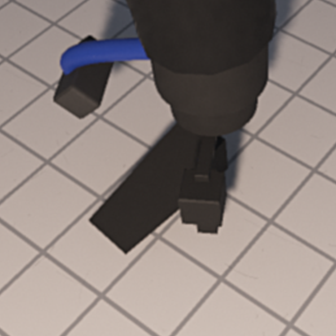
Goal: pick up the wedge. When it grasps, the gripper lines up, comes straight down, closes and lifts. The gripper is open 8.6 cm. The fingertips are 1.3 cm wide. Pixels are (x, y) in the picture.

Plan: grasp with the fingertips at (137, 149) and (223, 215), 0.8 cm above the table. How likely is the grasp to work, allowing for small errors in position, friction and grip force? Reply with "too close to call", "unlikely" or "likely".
likely
